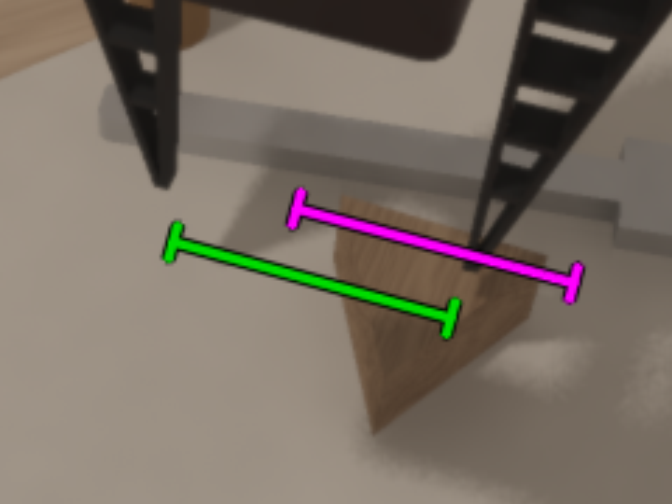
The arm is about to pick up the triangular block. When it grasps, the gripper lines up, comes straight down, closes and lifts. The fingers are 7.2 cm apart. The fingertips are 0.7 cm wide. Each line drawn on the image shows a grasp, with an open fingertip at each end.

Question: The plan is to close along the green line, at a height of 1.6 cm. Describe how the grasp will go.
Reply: A finger hits the triangular block on the way in.
